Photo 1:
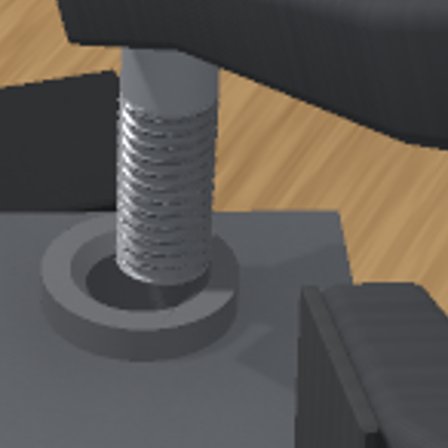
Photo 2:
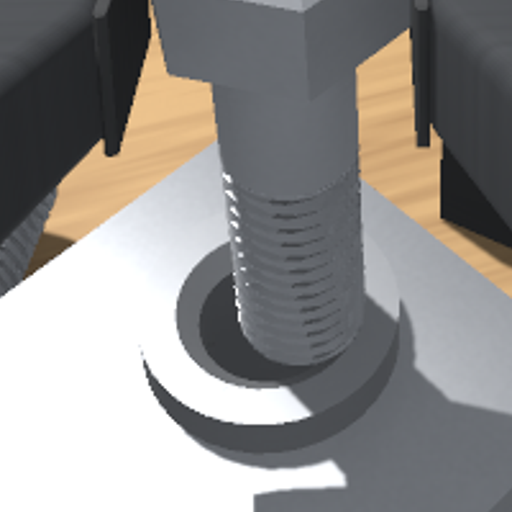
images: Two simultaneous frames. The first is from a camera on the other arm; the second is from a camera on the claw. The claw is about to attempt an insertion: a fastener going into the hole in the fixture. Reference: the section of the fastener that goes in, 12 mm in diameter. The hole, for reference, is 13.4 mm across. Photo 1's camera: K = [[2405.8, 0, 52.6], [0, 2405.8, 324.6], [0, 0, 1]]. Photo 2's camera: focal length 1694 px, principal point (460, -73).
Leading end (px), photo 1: (162, 259)
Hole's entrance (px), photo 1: (140, 269)
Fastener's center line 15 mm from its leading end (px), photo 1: (166, 158)
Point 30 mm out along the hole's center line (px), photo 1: (147, 59)
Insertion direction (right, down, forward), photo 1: [0.00, 0.79, 0.61]
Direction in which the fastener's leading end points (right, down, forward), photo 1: [0.00, 0.79, 0.61]
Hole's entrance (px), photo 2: (268, 307)
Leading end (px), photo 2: (302, 313)
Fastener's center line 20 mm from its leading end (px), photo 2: (291, 178)
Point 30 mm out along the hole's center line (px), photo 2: (247, 95)
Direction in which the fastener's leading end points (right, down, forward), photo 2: [-0.02, 0.73, 0.69]
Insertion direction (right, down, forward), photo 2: [-0.02, 0.73, 0.69]
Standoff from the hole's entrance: 0 mm
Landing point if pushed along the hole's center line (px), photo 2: (302, 314)
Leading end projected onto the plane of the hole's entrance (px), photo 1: (162, 260)
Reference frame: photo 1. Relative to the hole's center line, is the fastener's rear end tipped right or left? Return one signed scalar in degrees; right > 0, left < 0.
0
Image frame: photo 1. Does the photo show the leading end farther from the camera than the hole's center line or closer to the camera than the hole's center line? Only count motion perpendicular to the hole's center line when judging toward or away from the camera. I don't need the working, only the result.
Farther
